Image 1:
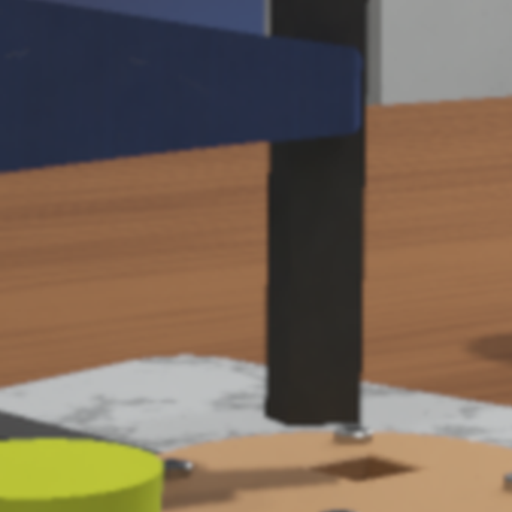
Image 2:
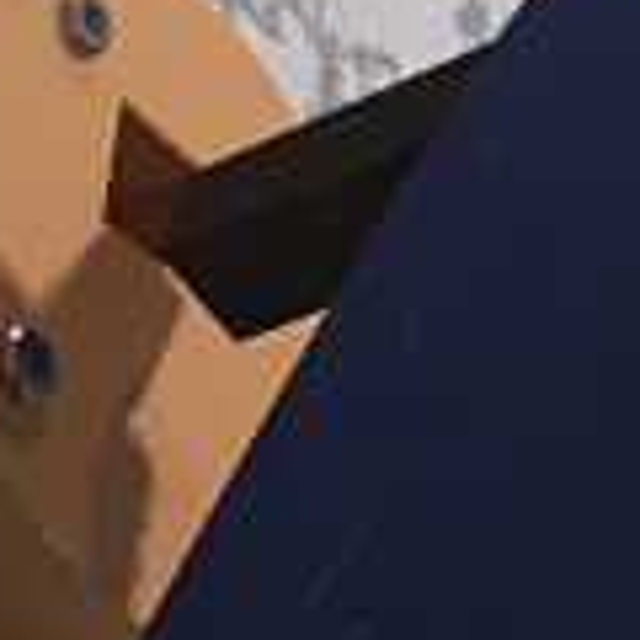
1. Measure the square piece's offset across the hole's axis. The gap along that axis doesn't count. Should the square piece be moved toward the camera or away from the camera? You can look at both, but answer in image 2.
away from the camera
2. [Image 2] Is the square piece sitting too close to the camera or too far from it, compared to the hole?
Too close
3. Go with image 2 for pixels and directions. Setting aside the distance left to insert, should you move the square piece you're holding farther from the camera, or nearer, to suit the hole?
Farther
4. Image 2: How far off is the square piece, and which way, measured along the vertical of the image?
7.5 mm toward the bottom
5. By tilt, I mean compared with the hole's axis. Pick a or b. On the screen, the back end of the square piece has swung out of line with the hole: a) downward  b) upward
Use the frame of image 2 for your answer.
b
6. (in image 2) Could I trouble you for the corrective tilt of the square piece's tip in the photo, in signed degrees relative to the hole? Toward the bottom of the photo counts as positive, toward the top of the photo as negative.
-6°
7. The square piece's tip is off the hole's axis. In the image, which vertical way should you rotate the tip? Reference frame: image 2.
Up
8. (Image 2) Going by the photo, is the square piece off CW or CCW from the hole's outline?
It's off 20° CW.
